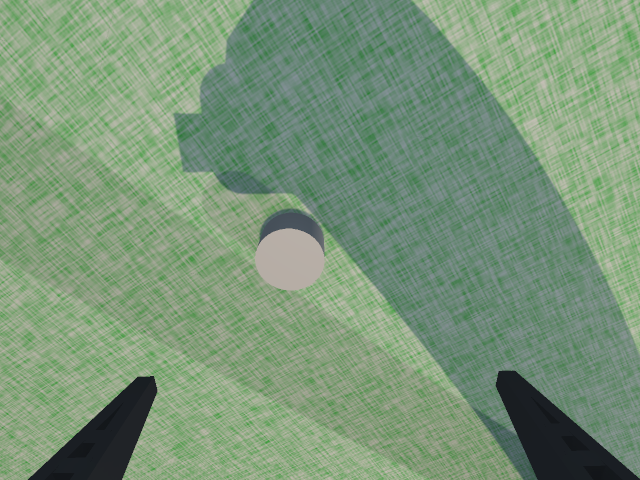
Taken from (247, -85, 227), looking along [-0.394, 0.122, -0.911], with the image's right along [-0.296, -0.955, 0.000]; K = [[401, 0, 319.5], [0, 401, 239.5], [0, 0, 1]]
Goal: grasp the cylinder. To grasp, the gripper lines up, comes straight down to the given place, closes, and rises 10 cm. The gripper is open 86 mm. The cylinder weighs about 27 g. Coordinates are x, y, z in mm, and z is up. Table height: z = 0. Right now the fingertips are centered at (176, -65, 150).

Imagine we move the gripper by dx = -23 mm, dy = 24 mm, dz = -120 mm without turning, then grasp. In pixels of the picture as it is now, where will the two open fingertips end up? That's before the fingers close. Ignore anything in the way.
(216, 263) and (371, 261)

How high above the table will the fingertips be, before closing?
30 mm

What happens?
The fingers miss it, and close on air.

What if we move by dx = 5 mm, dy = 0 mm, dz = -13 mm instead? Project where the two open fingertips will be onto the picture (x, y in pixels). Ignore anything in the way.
(165, 336) and (476, 331)

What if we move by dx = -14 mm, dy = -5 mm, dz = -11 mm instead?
(209, 387) and (506, 382)

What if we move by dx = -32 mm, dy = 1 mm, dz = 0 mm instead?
(202, 465) and (505, 461)

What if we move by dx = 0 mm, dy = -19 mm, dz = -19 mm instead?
(239, 322) and (536, 317)
